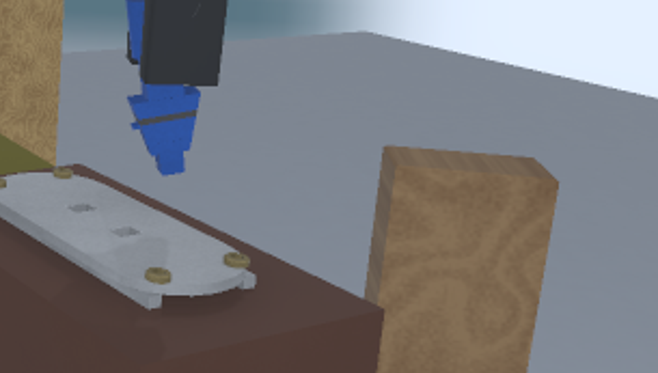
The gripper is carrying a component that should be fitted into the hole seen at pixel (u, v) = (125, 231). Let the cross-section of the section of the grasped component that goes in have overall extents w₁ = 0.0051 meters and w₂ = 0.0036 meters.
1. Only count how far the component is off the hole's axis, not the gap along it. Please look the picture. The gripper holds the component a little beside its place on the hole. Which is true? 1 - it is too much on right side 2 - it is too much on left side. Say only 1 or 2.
1

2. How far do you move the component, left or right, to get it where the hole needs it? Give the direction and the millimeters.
8.5 mm left

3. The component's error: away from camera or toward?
Away from the camera.

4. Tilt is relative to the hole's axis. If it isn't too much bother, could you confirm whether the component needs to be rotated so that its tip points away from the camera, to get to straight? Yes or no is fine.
No

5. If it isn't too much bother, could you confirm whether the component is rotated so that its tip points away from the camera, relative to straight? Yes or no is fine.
Yes

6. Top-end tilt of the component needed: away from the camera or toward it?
The top end needs tilting 7.3° away from the camera.

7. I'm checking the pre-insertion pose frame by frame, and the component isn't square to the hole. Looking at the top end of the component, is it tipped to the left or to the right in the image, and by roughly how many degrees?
To the left, about 9.0°

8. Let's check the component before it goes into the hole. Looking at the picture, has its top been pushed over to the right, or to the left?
Left
